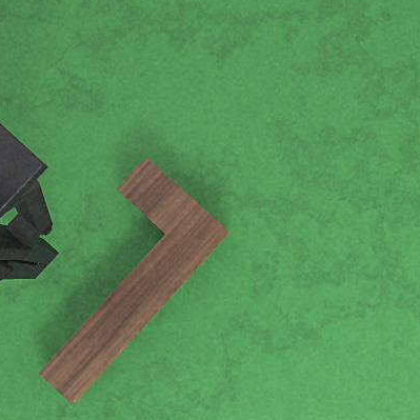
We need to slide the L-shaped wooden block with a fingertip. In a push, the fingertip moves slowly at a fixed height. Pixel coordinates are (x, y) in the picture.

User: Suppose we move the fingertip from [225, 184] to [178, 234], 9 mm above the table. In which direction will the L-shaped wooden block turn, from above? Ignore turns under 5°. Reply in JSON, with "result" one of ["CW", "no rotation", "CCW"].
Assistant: {"result": "no rotation"}
